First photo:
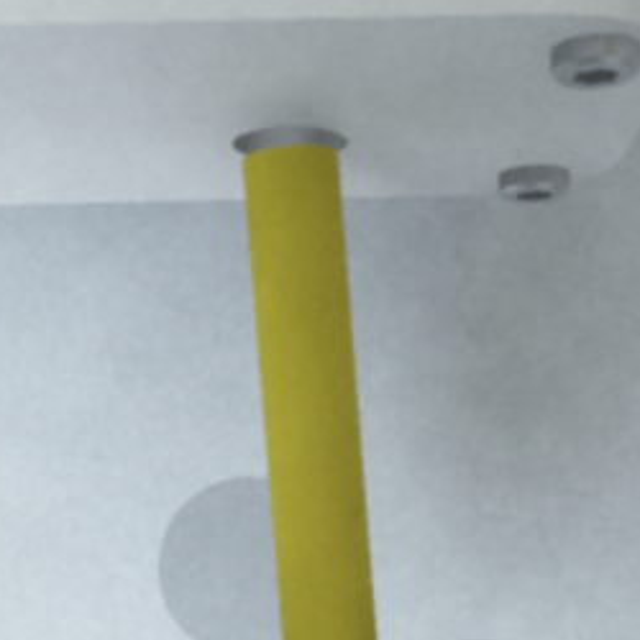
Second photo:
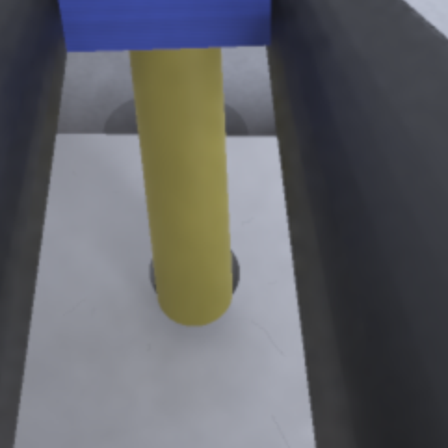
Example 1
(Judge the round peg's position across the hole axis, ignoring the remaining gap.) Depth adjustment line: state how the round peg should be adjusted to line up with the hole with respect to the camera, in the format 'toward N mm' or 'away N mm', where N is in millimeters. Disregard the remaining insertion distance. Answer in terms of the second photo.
away 3.1 mm

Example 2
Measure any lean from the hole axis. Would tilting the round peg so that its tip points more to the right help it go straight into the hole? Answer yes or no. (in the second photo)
no

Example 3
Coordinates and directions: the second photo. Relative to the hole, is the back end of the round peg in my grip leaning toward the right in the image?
No

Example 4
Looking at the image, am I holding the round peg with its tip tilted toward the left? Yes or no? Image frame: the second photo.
No
